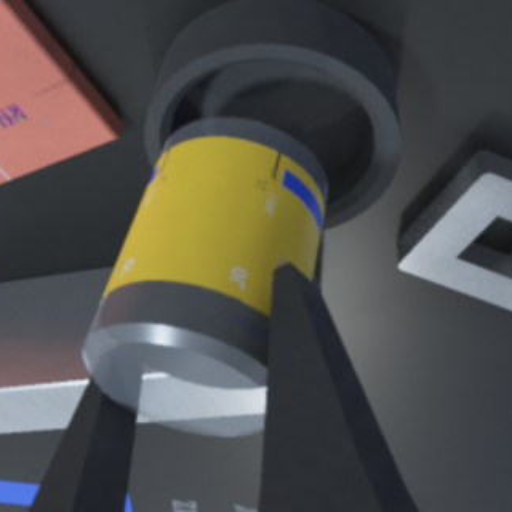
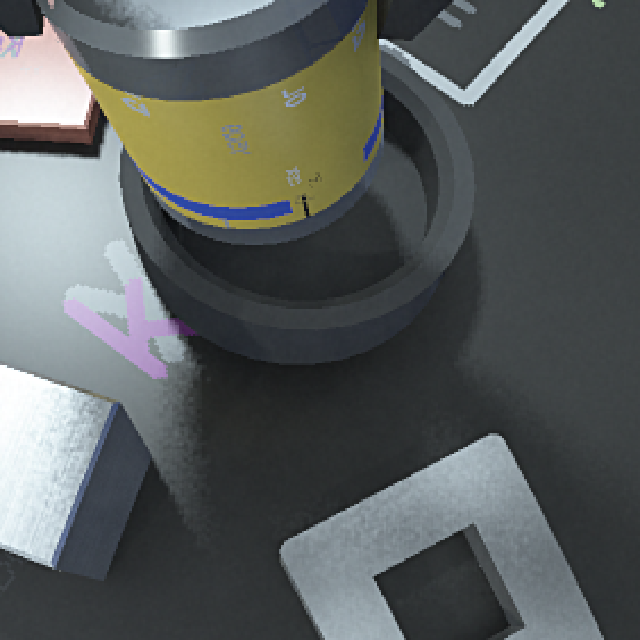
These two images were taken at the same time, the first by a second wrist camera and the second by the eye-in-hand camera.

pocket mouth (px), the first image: [270, 150]
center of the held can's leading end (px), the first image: [245, 171]
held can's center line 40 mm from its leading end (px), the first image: [194, 342]
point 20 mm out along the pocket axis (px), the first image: [263, 220]
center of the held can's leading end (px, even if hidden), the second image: [262, 144]
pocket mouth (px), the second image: [298, 164]
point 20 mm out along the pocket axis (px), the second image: [306, 94]
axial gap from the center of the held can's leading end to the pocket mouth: 4 mm
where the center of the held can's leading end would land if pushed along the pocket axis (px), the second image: [262, 158]
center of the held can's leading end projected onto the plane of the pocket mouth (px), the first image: [247, 157]
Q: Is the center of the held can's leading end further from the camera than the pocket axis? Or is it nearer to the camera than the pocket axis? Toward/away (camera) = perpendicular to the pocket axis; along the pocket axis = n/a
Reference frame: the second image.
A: further
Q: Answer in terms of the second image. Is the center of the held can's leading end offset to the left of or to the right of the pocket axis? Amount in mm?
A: left, 6 mm
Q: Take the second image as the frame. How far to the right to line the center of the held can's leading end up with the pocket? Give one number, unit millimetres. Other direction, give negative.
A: +6
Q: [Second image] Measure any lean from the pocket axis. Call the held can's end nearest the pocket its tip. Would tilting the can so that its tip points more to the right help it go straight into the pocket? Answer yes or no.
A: no
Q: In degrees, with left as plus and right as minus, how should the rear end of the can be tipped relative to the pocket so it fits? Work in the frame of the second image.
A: -9°
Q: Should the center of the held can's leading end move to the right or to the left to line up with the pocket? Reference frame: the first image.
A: right
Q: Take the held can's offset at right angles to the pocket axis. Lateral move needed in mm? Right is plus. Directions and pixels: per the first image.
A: 5 mm
